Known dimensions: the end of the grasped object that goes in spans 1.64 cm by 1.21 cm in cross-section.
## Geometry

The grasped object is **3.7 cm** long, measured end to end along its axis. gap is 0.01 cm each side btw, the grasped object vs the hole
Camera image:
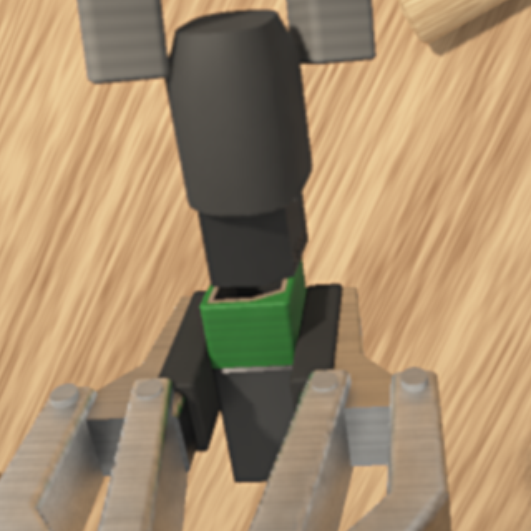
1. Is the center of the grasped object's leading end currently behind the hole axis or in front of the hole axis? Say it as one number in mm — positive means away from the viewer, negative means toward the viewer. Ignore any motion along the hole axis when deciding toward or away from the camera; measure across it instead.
-25.2
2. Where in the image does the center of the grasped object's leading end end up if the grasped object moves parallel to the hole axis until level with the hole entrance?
(277, 347)
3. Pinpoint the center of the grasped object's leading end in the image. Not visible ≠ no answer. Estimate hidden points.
(264, 259)
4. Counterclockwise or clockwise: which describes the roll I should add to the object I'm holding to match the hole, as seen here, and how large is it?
Counterclockwise, 4°.
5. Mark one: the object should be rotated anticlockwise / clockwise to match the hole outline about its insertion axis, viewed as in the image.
anticlockwise
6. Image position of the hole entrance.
(253, 275)
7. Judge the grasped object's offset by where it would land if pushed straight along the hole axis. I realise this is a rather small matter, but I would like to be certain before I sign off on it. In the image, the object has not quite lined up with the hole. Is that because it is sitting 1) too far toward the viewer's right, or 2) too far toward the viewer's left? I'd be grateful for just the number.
1
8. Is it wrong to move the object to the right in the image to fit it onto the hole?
Yes
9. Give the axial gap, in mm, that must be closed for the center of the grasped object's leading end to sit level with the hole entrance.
16.3 mm
